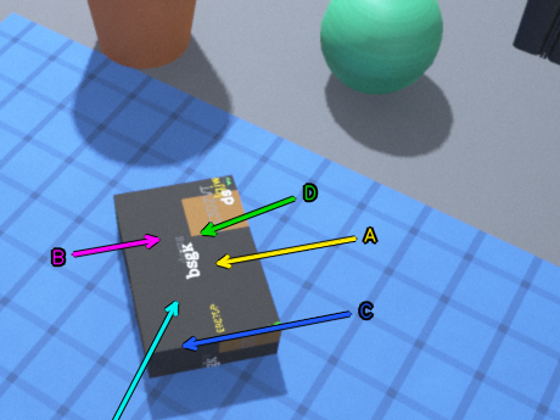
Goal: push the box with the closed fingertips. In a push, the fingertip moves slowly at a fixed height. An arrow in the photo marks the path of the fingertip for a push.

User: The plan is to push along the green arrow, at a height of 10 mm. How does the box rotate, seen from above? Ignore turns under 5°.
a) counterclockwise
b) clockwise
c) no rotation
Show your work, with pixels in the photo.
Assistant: The push goes from (293, 198) to (203, 232).
In the photo, it goes mostly left.
The center of mass is at (192, 271).
The push's line passes above the center of mass.
Pushing left, above the center of mass, turns it counterclockwise.
Answer: a
